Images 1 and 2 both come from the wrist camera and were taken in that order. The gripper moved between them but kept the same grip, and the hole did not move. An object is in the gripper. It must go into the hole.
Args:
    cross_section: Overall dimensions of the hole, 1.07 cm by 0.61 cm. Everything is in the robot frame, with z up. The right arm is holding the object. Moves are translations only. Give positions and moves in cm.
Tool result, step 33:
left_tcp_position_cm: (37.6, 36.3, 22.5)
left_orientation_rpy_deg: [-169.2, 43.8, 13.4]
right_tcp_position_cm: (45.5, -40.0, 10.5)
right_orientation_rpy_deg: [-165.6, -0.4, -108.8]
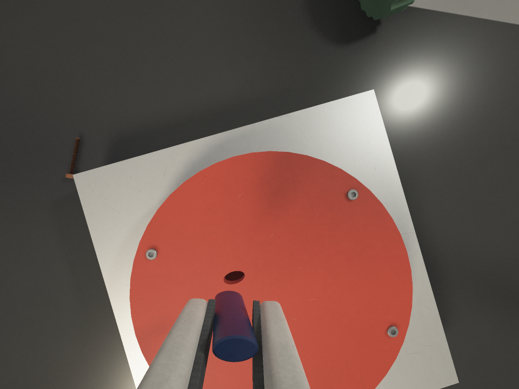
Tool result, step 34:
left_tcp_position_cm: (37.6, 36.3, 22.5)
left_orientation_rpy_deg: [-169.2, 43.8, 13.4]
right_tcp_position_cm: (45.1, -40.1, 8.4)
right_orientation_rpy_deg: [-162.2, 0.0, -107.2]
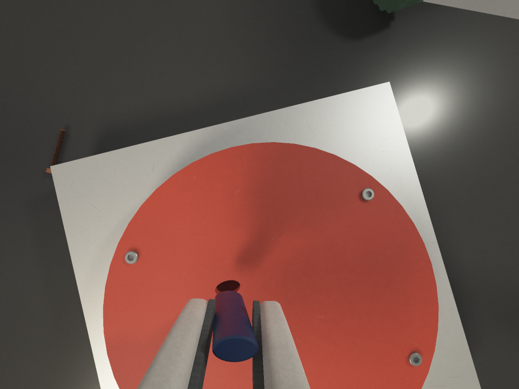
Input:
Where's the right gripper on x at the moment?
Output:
45.1 cm
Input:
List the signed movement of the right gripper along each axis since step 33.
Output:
(-0.4, -0.1, -2.1)
